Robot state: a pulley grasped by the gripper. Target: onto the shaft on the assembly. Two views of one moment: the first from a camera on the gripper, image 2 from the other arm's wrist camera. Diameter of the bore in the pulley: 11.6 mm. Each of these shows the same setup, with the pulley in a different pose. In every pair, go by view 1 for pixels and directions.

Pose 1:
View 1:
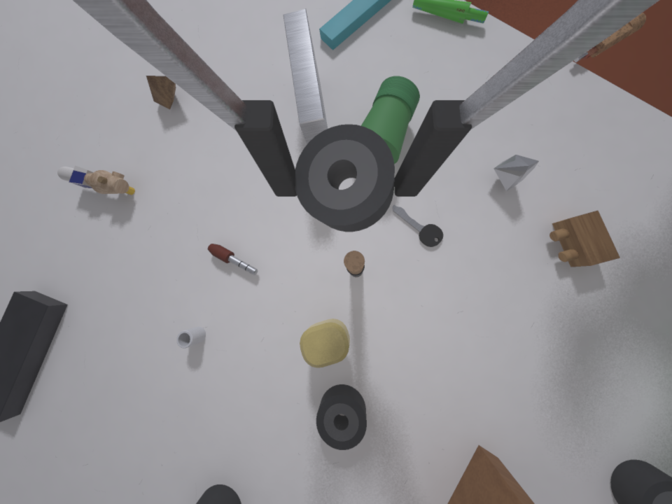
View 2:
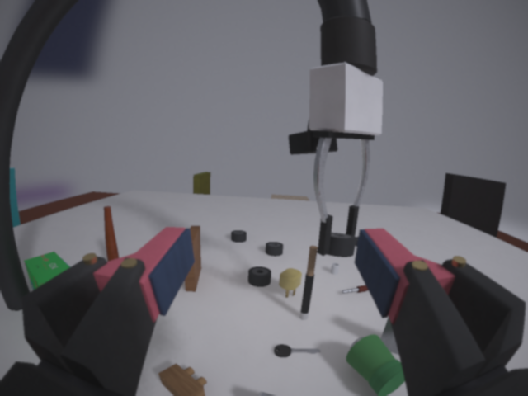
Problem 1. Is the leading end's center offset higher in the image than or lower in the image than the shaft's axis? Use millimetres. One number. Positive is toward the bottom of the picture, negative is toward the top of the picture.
-33

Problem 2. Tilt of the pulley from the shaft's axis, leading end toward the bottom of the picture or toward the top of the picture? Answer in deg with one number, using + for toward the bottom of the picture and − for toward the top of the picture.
-4.5

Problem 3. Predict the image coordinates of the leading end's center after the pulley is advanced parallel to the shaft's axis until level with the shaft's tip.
(350, 192)

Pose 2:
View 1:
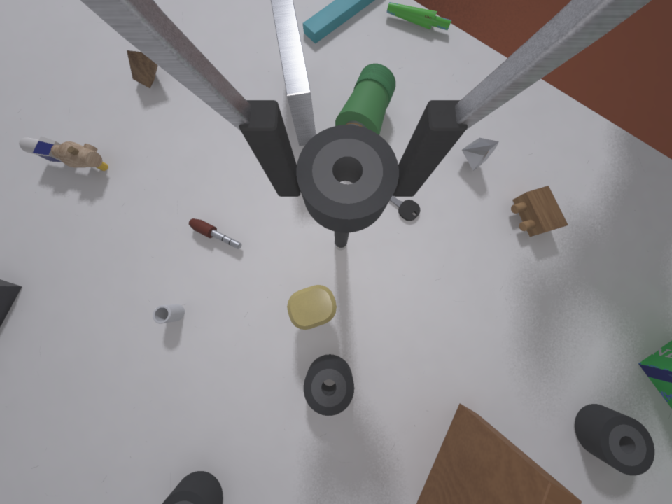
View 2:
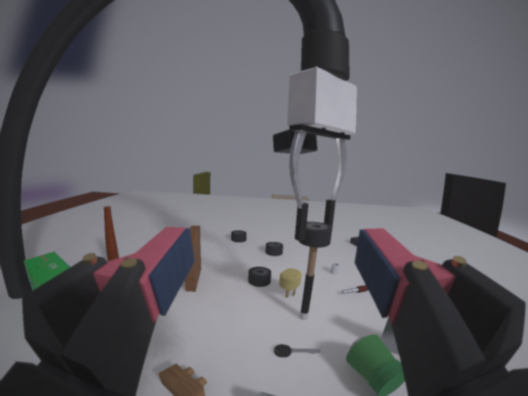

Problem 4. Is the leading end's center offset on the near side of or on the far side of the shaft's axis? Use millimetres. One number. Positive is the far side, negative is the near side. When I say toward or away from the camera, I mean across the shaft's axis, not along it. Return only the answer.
0

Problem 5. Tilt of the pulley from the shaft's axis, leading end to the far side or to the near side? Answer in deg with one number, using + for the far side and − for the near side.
0.0

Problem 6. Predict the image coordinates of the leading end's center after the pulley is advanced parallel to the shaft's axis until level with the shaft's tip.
(345, 198)

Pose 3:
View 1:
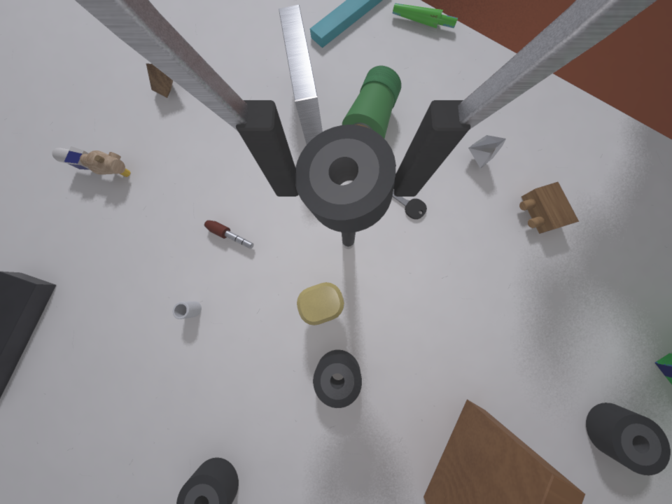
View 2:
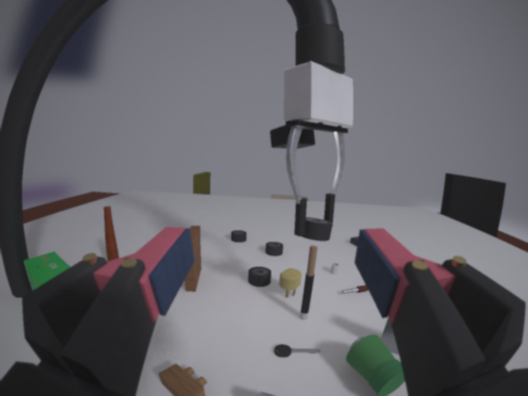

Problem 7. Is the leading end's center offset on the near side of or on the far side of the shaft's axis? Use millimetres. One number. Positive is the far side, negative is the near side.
-2

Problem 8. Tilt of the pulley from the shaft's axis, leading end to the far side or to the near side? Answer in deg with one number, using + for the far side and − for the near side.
0.8

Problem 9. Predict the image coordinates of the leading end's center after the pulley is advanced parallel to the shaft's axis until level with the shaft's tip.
(349, 202)
